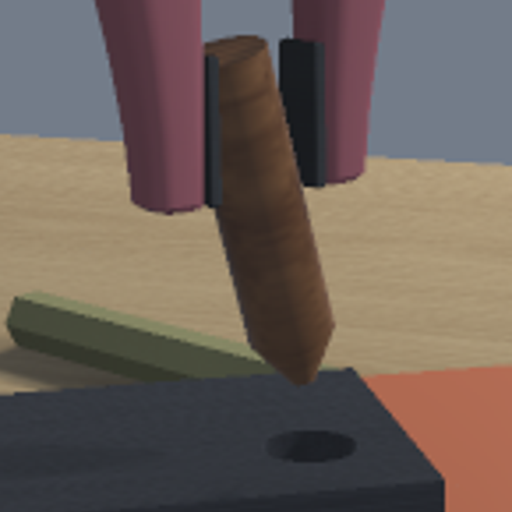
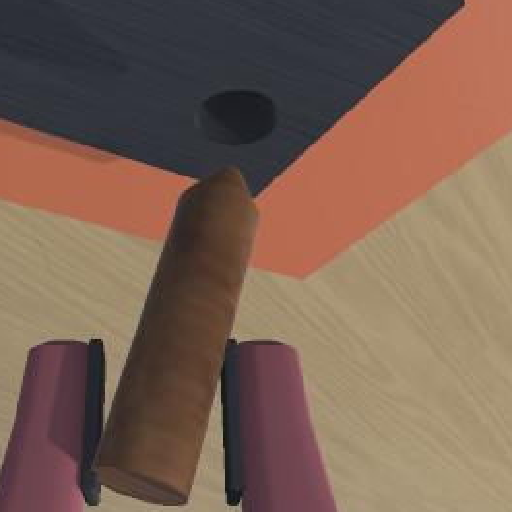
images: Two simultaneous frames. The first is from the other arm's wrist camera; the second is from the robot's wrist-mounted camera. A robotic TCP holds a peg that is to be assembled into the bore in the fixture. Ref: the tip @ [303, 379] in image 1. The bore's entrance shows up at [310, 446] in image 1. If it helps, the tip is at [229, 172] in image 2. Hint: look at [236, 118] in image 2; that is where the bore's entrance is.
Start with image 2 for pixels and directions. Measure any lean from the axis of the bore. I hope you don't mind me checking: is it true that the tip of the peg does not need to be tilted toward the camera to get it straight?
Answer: No

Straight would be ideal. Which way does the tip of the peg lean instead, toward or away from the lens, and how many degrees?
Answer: Away from the lens, 2°

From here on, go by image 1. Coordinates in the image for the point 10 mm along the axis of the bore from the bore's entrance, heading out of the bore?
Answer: [310, 360]

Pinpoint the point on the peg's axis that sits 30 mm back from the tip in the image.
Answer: [240, 128]

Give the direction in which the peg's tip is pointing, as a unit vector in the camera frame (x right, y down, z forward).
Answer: [0.21, 0.89, 0.41]

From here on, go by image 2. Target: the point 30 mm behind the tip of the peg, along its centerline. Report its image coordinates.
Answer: [162, 404]

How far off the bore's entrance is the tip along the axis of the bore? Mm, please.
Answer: 8.1 mm

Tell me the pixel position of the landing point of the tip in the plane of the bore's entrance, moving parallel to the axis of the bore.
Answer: [226, 120]

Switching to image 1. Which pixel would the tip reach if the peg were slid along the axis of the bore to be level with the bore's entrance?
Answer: [303, 449]

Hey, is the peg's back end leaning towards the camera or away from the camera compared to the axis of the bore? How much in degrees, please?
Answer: Towards, 10 deg

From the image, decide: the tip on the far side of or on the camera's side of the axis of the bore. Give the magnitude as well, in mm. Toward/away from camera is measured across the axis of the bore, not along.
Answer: Camera's side, 1.0 mm

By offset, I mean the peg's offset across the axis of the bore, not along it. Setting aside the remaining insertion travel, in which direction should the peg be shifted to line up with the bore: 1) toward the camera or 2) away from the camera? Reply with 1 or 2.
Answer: 2
